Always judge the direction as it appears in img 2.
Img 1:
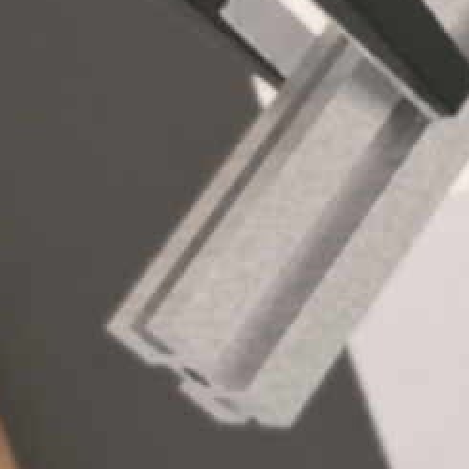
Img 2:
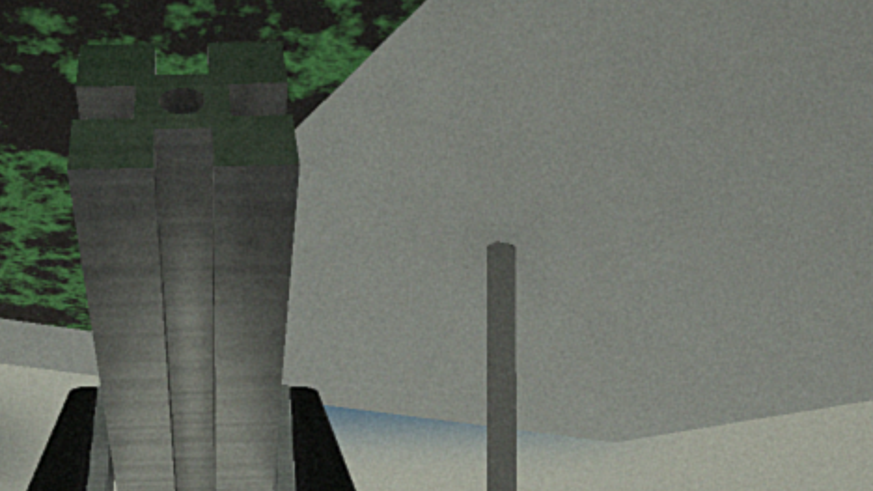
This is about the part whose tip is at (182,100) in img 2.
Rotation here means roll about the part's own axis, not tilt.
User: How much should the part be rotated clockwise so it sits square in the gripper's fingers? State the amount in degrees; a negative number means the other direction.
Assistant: 2
